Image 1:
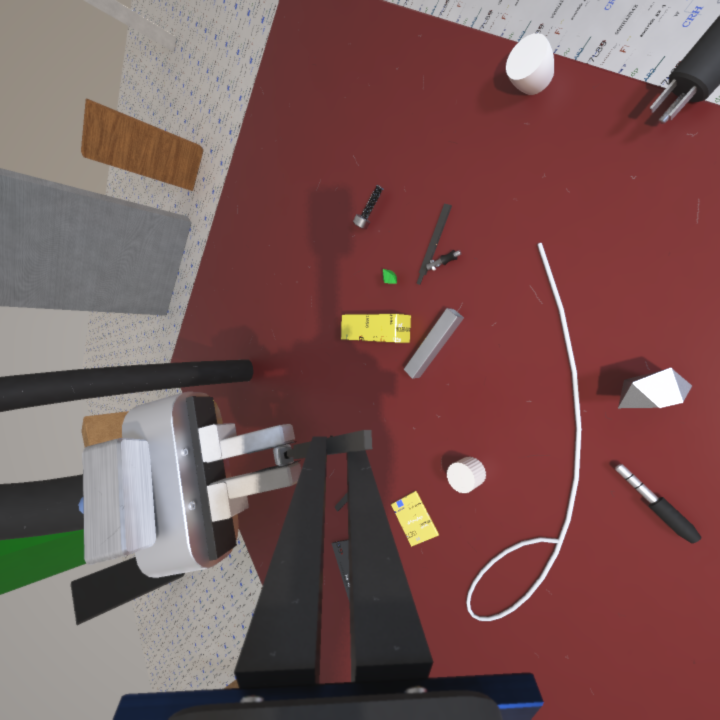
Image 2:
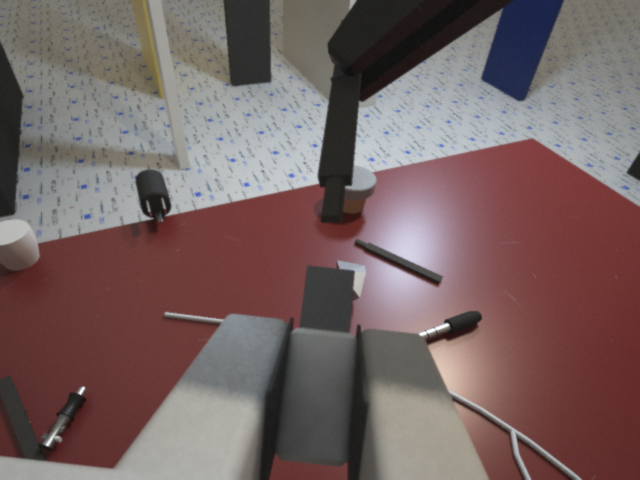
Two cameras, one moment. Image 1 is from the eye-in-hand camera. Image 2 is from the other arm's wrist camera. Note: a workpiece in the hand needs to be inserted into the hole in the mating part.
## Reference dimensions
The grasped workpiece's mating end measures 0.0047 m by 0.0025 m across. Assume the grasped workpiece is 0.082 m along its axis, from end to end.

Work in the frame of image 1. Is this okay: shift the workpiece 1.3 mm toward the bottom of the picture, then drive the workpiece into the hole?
Not yet. Swing the workpiece's tail end 15° to the left and 4° toward the bottom of the picture, pivoting on its leading end. Twist it 13° anticlockwise, as seen from its tail end. Then make that move, and guide it straight in.
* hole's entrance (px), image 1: (286, 455)
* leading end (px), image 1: (288, 453)
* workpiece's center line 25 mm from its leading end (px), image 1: (306, 450)
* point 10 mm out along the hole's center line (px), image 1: (288, 455)
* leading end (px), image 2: (330, 219)
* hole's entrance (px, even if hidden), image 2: (330, 273)
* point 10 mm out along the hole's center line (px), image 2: (335, 227)
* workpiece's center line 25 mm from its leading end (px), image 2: (339, 140)
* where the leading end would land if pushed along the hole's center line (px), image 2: (324, 272)
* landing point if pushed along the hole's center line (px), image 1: (286, 453)
